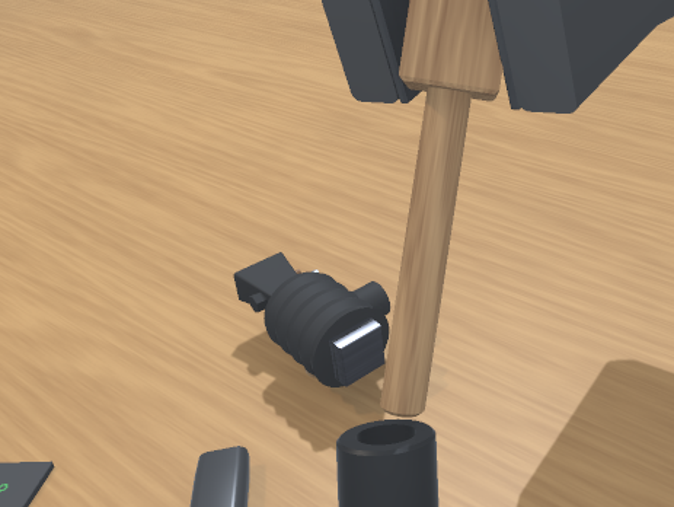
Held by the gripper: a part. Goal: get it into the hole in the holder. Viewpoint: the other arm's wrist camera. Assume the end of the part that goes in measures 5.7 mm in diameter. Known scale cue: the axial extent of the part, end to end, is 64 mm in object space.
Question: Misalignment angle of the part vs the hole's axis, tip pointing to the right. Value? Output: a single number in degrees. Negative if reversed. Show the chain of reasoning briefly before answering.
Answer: Tip at (401, 411)
50 mm back along its center line: (460, 19)
If it were straight, that would be at (386, 15)
The difference has a component of 72.9 px to the right
At about 7.91 px/mm, that's 72.9 / 7.91 = 9.2 mm
Its tail end leans asin(9.2 / 50) = 11° that way, so its tip points to the left
So: -11
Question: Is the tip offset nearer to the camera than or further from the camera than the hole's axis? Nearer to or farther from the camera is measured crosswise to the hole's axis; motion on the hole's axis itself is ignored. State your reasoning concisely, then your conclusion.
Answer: Tip at (401, 411), hole at (386, 434)
Gap along the axis ≈ 1.8 mm
Pushed straight in, it lands at (402, 425)
Its miss has a component of 7.2 px further from the camera
Scale that way ≈ 2.64 px/mm
Offset = 7.2 / 2.64 = 2.7 mm
So: further
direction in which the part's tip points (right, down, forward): [-0.15, 0.99, -0.02]
